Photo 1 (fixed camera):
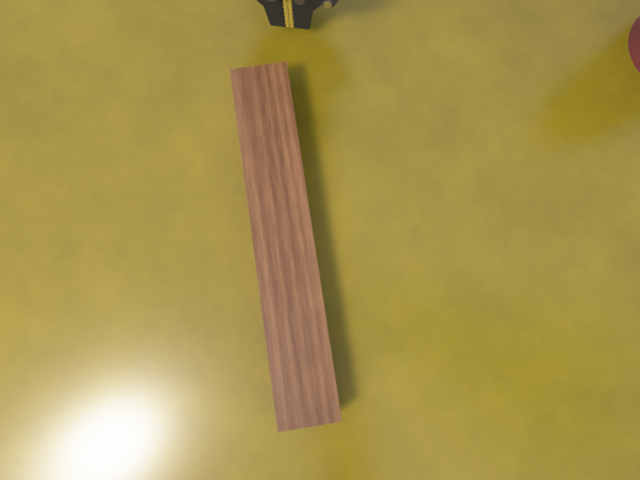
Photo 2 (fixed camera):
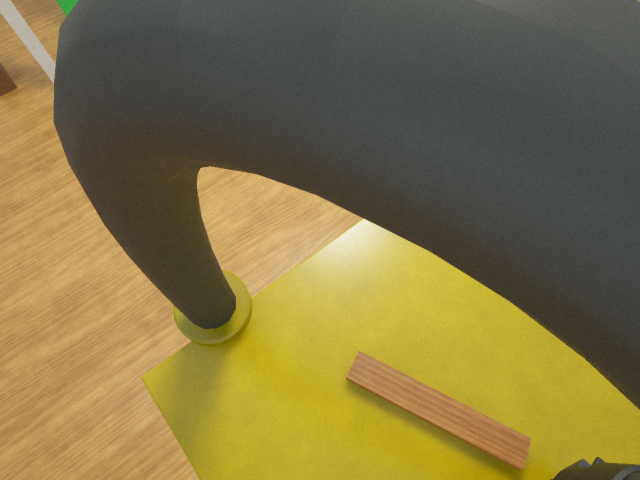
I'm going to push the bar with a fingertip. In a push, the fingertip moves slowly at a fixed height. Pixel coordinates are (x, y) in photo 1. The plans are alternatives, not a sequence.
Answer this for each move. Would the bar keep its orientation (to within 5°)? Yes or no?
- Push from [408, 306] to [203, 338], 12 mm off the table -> No
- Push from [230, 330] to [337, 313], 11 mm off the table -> No
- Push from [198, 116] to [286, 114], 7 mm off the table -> No
